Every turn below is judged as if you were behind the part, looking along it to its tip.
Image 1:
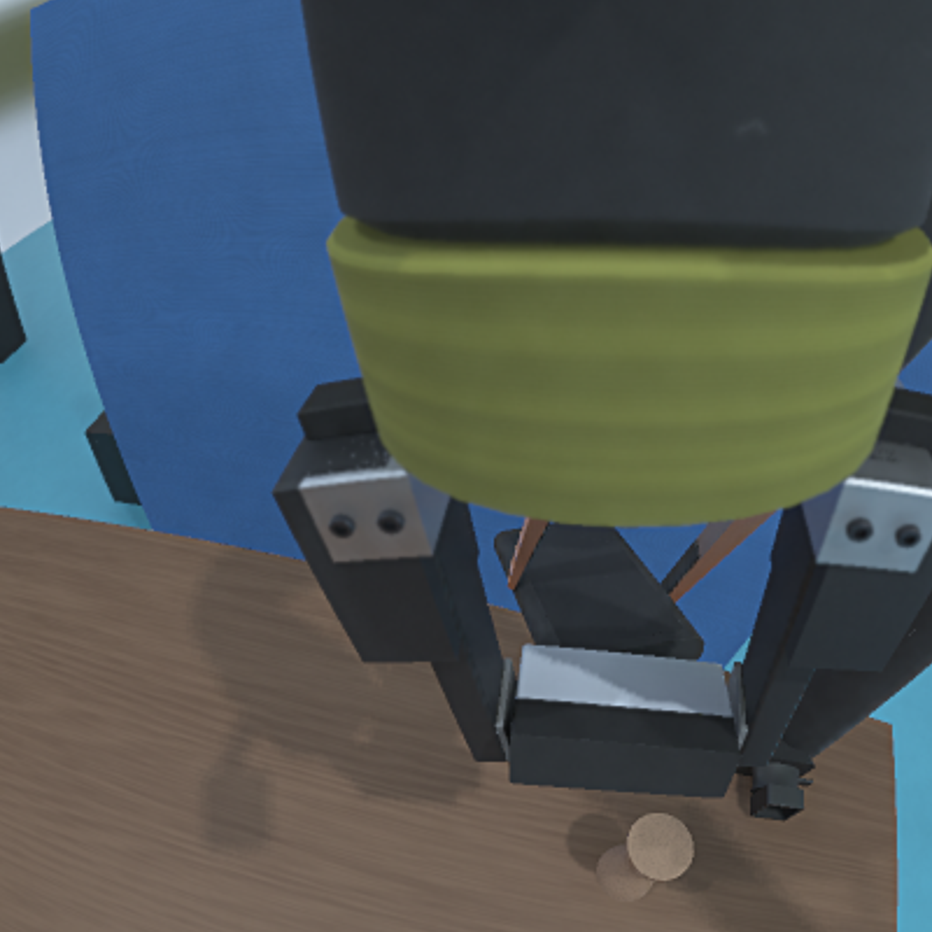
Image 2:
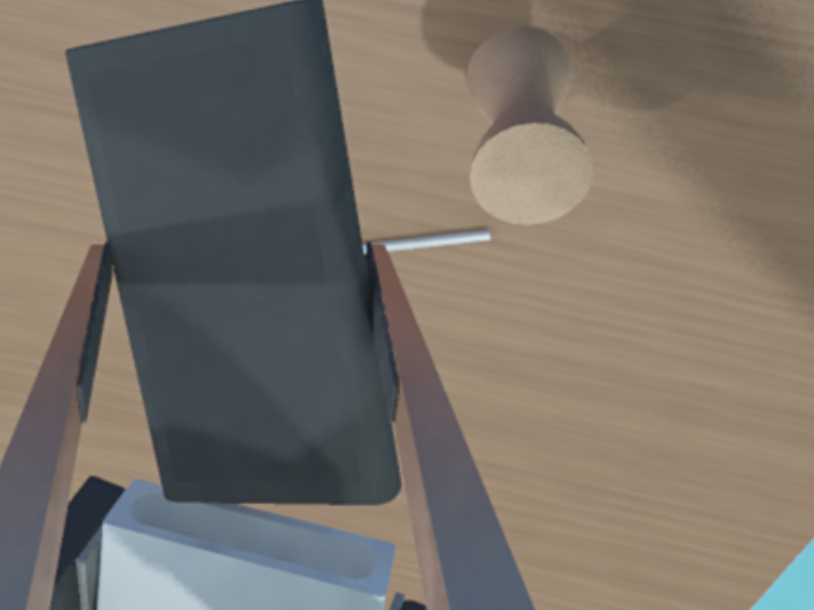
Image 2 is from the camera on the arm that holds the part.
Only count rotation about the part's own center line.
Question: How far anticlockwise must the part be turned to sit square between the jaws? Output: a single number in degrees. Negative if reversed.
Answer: 23

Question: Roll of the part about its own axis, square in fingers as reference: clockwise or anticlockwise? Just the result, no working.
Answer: clockwise
